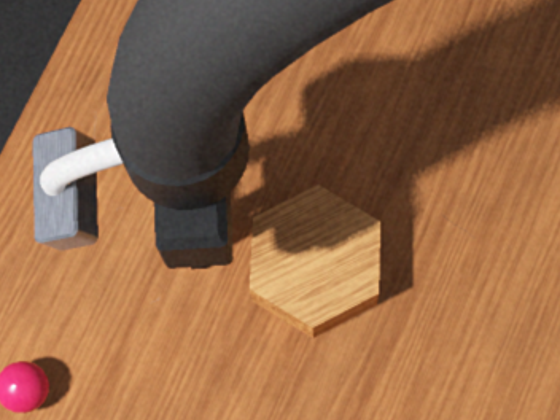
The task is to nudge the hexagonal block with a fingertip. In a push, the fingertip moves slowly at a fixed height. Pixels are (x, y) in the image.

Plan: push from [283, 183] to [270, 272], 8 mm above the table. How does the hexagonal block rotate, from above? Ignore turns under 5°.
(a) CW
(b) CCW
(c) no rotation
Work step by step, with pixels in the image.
In the image, it goes mostly down.
The center of mass is at [315, 261].
The push's line passes left of the center of mass.
Pushing down, left of the center of mass, turns it counterclockwise.
Answer: b
